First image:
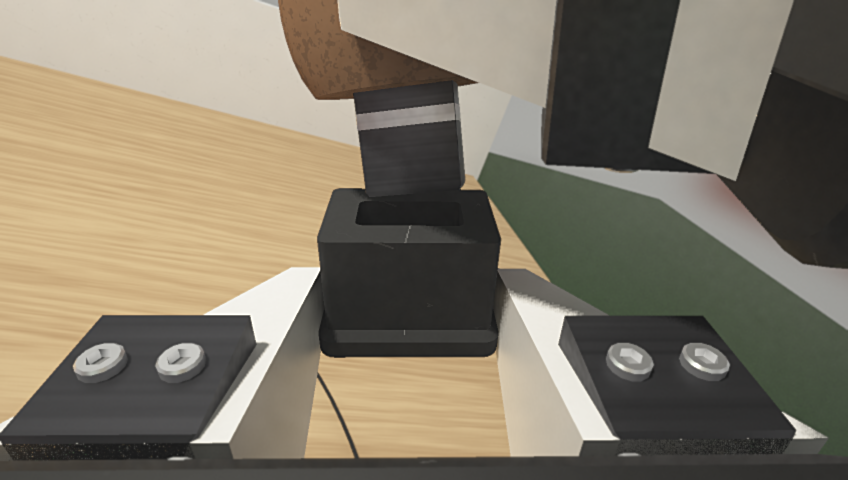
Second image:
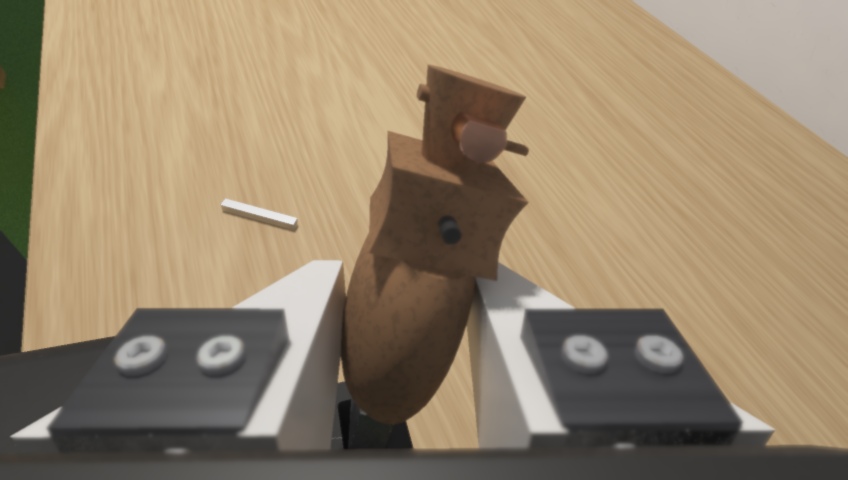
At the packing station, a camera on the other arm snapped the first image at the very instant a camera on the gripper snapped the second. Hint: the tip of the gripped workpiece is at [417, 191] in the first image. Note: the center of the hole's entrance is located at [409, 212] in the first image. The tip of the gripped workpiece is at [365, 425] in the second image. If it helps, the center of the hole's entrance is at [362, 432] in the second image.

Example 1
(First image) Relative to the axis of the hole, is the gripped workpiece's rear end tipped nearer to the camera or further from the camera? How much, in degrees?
Further, 19 deg

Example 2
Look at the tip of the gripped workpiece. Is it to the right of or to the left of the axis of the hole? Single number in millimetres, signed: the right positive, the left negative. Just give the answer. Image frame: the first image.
1.2

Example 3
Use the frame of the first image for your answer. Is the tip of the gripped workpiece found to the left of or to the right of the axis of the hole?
Right

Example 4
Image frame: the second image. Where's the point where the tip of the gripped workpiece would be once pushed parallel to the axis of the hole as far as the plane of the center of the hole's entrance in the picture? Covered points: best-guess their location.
[366, 436]

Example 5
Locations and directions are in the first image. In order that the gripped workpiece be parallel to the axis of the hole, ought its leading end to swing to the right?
No

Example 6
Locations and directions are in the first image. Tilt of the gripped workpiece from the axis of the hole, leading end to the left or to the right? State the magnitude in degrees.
Right, 7 deg

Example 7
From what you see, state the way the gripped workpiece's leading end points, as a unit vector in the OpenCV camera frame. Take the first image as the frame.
[0.10, 0.97, 0.21]

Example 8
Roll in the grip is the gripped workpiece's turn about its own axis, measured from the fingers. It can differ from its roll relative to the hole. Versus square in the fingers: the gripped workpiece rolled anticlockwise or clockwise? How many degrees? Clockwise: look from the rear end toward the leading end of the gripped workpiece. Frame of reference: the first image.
Anticlockwise, 4 deg

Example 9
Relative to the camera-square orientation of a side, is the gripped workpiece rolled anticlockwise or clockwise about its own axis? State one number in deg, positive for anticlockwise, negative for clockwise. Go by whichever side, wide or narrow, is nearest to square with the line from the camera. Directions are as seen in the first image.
-12

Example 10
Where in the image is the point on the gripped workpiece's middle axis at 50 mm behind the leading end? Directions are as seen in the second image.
[435, 207]

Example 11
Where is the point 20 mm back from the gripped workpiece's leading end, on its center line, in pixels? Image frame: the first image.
[403, 65]

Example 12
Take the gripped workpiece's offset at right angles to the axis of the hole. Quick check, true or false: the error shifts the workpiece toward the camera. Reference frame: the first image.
False

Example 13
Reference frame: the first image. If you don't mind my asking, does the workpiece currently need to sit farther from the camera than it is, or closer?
closer

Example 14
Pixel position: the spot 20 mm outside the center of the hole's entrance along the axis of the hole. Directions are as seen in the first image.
[410, 93]

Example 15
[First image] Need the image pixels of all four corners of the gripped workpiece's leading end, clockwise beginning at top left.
[368, 197], [379, 192], [463, 185], [459, 189]

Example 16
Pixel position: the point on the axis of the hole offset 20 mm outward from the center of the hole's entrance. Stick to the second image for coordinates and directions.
[354, 370]

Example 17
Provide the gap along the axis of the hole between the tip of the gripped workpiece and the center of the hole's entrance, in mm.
3.8 mm

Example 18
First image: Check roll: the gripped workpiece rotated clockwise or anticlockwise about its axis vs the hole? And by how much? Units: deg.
Clockwise, 11 deg

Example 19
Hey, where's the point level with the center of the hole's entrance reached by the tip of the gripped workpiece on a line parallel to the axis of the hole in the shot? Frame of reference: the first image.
[416, 211]

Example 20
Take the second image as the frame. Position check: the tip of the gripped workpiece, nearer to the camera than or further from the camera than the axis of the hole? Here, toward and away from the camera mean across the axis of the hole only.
Nearer

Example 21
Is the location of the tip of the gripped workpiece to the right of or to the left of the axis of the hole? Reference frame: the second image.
Right

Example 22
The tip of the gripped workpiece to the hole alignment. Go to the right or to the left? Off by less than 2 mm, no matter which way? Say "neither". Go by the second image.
neither
